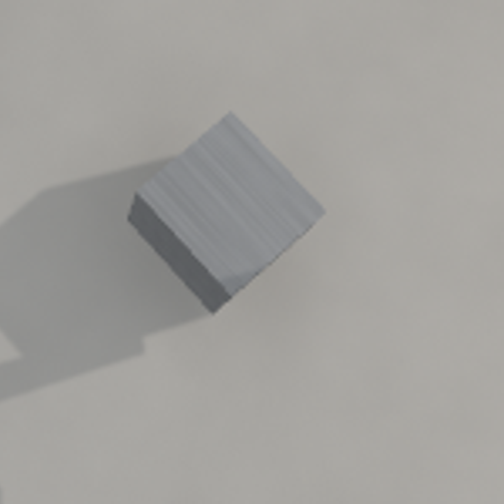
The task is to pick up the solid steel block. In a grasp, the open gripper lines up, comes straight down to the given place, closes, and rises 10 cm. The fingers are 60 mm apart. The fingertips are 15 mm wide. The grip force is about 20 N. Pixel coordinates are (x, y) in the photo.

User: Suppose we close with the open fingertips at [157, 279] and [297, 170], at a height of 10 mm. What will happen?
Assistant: It's held firmly, and lifts cleanly.
